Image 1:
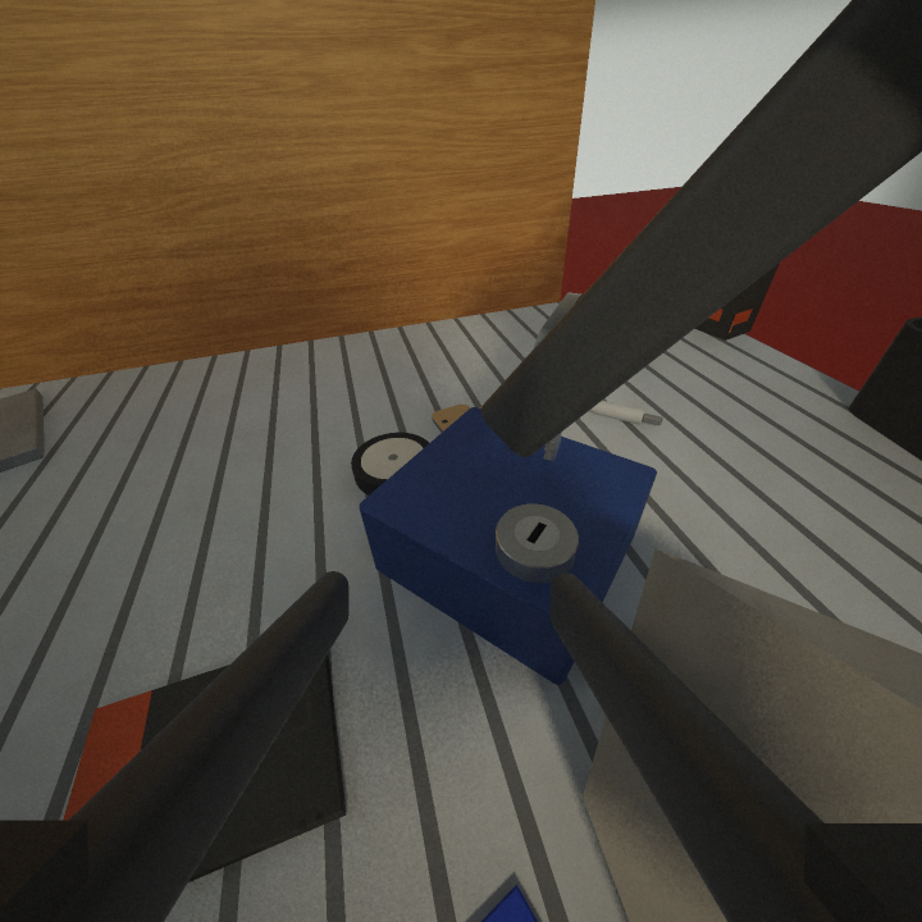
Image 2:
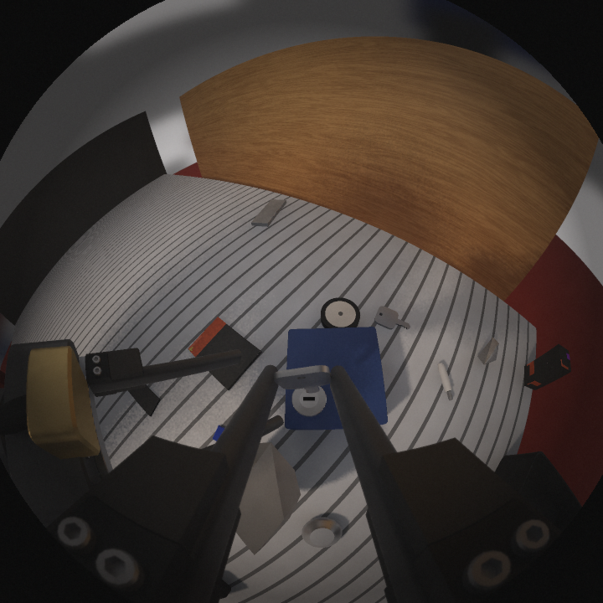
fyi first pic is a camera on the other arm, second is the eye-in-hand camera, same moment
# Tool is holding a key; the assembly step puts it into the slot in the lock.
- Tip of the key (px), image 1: (551, 457)
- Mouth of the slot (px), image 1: (536, 532)
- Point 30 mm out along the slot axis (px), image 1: (545, 463)
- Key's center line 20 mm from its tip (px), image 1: (555, 403)
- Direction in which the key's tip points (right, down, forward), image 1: [0.12, 0.69, 0.72]
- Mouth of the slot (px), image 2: (309, 398)
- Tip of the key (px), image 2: (313, 391)
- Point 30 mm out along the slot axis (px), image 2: (307, 391)
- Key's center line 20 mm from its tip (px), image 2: (308, 384)
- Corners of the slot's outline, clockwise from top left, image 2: (303, 397), (315, 397), (315, 400), (303, 400)
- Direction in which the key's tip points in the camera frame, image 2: [0.18, 0.55, 0.82]
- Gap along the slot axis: 29.6 mm
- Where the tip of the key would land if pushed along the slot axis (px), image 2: (314, 398)
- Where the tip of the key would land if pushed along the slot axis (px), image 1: (541, 525)

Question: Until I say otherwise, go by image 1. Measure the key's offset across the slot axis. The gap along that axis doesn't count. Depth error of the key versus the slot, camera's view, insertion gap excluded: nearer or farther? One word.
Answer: farther

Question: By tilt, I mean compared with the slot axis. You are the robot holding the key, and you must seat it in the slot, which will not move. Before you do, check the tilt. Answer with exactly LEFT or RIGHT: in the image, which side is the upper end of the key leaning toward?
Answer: LEFT

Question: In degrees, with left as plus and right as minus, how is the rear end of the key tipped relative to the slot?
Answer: +2.6°

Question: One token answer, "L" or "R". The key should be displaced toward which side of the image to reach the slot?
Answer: L

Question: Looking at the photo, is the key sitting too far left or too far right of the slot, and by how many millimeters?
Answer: Too far right, 1.3 mm

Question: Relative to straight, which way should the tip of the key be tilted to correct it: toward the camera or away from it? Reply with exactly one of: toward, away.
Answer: toward

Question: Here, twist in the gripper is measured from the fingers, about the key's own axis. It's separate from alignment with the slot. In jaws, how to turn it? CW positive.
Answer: +5.9°

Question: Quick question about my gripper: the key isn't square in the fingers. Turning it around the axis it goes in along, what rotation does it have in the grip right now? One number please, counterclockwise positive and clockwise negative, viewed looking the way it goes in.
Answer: 5.9°
